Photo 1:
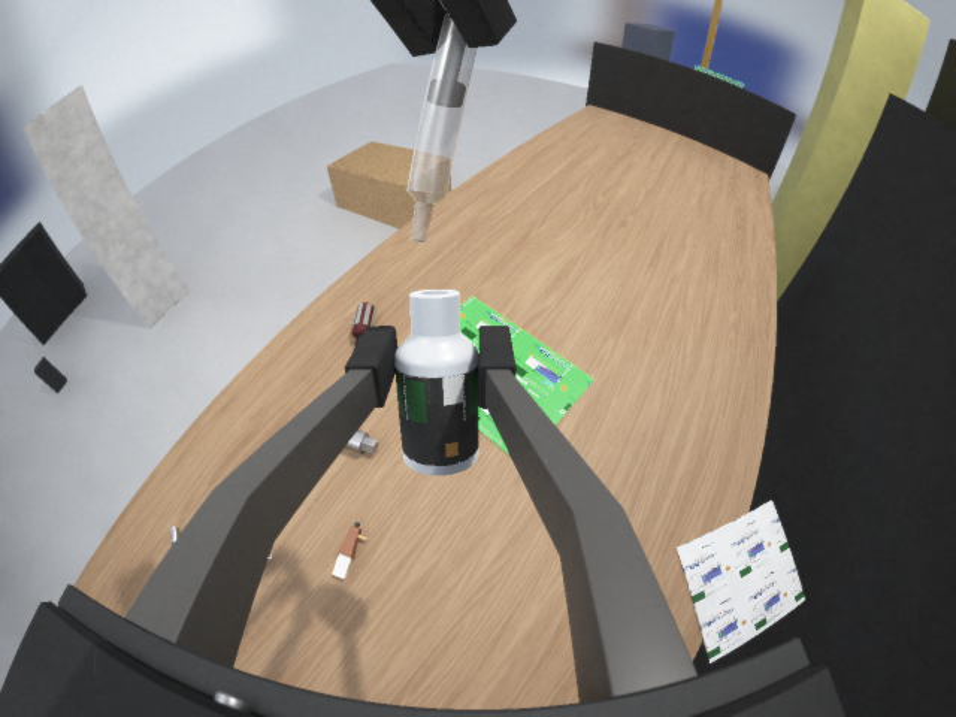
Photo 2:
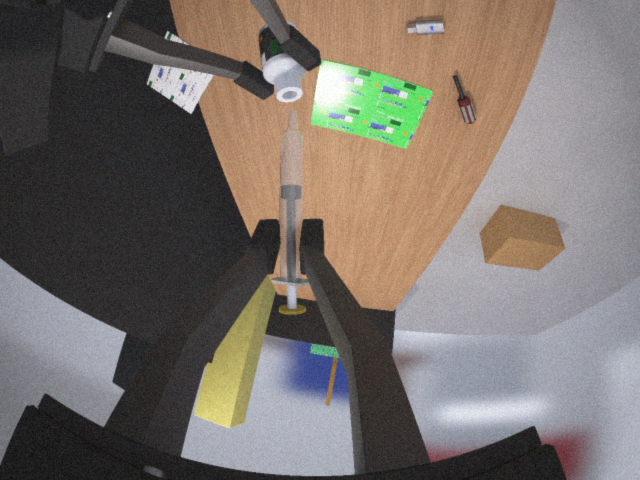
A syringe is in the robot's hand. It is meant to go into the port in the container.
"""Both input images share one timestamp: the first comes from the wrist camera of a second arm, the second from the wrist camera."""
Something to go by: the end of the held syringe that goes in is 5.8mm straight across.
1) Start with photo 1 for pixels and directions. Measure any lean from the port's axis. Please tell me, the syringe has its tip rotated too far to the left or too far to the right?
Too far to the left.
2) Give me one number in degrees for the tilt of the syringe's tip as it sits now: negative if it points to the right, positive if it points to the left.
+10°
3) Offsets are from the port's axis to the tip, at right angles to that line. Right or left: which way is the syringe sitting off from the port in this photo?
left
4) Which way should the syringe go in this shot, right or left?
It should go right.
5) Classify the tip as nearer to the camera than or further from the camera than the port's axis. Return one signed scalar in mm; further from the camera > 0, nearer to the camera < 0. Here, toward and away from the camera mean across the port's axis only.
-5.4
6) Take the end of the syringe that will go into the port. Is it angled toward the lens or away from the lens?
Away from the lens
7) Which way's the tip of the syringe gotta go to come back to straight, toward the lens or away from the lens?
Toward
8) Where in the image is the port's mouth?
(434, 292)
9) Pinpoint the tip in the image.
(418, 240)
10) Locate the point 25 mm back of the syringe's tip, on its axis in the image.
(432, 159)
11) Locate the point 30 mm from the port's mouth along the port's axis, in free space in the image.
(433, 199)
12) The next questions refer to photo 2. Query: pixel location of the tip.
(292, 111)
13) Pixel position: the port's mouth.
(289, 95)
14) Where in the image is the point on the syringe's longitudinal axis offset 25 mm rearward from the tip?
(291, 153)
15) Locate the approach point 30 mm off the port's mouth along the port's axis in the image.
(297, 137)
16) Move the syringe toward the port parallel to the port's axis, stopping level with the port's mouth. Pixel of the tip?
(288, 88)
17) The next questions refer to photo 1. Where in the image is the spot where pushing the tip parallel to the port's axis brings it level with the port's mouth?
(419, 295)
